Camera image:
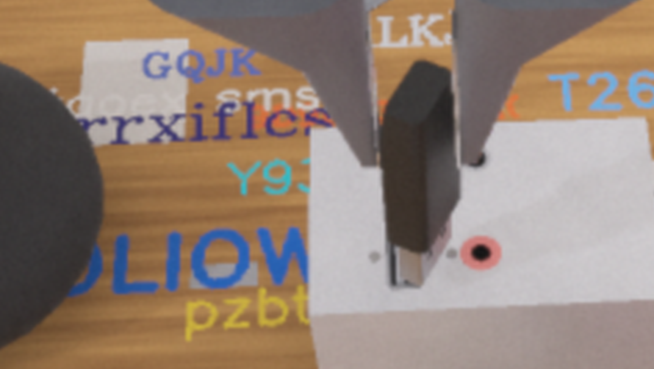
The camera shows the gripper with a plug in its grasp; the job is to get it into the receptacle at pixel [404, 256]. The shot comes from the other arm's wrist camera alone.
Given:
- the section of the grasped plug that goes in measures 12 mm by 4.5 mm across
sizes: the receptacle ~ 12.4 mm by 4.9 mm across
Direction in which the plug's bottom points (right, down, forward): [-0.07, 0.54, 0.84]
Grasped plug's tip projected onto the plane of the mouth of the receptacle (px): (426, 271)
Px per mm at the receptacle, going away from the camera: 4.6
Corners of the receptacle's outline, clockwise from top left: (389, 228), (417, 227), (418, 284), (391, 285)
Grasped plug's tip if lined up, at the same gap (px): (403, 241)

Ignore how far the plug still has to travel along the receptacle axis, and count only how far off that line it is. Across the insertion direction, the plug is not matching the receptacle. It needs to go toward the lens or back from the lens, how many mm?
Back from the lens, 4 mm.
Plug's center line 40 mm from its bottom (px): (419, 112)
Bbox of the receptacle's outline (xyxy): [389, 227, 418, 285]

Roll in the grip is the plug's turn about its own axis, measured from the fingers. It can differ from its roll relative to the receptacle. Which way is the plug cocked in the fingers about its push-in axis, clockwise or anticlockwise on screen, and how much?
clockwise, 28°

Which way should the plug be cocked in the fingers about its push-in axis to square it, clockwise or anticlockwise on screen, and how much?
anticlockwise, 28°

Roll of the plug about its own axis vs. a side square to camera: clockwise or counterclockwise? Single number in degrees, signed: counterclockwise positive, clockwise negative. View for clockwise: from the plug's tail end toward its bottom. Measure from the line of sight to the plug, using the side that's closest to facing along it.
-28

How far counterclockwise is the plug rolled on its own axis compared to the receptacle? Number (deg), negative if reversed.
-28

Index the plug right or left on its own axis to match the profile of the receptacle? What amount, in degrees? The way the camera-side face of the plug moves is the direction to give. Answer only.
Right, 28°

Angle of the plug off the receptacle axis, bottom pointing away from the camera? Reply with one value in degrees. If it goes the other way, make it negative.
-1
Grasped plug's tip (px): (425, 257)
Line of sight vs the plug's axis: 34°
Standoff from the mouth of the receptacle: 5 mm
